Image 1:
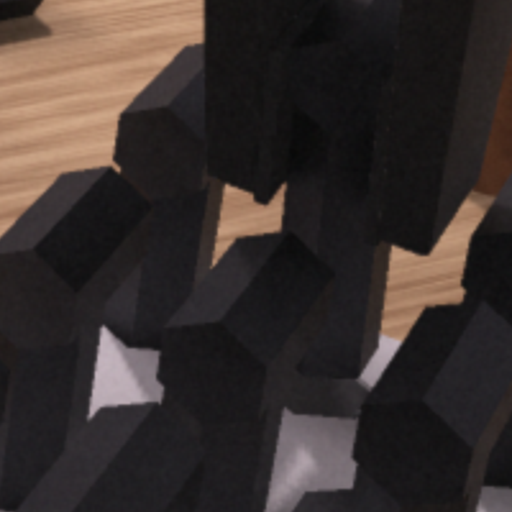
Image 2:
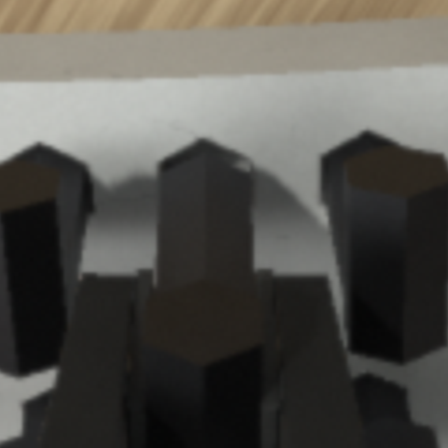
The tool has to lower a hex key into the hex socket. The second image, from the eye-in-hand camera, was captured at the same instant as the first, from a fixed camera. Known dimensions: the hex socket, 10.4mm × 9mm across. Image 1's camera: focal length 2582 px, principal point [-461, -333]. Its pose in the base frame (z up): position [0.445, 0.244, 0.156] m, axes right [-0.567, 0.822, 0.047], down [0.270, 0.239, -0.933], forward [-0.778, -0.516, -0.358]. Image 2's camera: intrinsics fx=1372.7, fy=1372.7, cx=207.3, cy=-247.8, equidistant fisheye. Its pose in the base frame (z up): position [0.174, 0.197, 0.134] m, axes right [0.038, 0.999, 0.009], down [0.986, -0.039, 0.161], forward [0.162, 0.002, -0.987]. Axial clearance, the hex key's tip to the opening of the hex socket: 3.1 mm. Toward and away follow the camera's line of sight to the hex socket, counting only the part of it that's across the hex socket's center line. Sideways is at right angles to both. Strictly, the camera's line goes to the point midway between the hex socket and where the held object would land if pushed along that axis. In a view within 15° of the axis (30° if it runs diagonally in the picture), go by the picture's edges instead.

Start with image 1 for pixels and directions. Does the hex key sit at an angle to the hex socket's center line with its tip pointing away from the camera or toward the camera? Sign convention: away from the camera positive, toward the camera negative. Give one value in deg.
7
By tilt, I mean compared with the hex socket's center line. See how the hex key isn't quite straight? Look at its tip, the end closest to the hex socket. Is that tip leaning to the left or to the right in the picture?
Right
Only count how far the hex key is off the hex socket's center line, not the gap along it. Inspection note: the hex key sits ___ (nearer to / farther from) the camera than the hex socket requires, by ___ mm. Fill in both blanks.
Farther from, 1.1 mm
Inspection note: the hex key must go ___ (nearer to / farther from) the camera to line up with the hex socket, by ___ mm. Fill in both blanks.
Nearer to, 1.1 mm
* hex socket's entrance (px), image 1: [313, 384]
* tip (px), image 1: [322, 350]
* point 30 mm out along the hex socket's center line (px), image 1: [365, 99]
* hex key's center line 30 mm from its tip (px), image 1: [354, 83]
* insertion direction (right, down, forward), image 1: [-0.05, 0.93, 0.36]
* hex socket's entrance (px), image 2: [205, 186]
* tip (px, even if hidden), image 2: [205, 190]
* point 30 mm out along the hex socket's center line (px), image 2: [208, 358]
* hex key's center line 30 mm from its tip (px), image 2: [203, 407]
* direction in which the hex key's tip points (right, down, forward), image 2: [0.00, -0.29, 0.96]
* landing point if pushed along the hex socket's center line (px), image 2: [205, 176]
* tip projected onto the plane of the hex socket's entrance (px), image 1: [317, 378]
